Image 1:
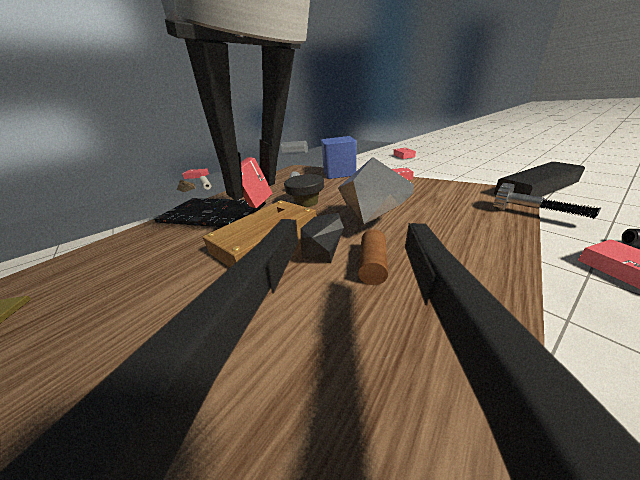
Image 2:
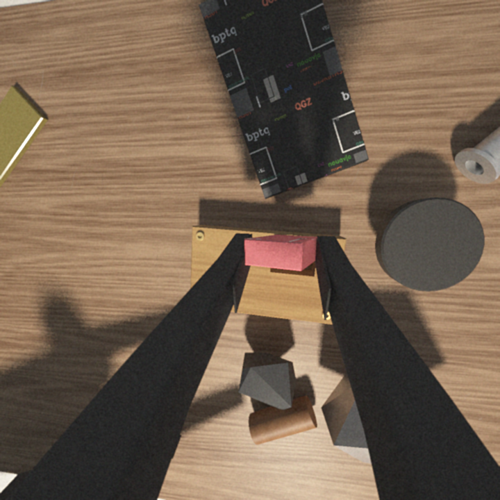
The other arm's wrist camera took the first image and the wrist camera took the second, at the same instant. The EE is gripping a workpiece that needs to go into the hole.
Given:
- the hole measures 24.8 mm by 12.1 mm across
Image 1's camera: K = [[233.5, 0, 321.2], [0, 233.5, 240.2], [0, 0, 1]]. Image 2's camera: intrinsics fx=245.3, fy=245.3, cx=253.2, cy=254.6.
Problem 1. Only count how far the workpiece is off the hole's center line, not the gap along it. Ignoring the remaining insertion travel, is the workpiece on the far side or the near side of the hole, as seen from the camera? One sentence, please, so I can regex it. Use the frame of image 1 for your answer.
It is on the far side.

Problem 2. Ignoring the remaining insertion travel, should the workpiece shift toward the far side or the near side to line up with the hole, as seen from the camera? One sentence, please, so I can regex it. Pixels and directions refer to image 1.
It should shift toward the near side.

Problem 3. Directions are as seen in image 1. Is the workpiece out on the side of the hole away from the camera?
Yes

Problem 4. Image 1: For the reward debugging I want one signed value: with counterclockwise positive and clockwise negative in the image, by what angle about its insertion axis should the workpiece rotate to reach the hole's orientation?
-2.9°

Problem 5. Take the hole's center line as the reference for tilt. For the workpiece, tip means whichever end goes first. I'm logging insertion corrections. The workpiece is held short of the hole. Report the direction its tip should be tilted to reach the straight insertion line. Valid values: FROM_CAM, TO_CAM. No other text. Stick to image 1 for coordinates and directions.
TO_CAM

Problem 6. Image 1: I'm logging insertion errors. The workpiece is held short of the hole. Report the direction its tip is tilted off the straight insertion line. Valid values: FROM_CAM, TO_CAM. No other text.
FROM_CAM

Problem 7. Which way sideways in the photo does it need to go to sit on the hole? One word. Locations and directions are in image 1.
right

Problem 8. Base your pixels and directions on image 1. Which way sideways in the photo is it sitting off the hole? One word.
left

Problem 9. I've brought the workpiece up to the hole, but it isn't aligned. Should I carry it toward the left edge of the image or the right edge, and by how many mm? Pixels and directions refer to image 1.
The right edge, 5.7 mm

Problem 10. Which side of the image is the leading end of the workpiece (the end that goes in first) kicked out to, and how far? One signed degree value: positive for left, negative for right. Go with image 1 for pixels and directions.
-13.8°

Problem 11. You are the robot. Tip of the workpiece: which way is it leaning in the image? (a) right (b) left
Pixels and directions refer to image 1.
a

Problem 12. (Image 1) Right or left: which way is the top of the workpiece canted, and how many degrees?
Left, 13.8 degrees
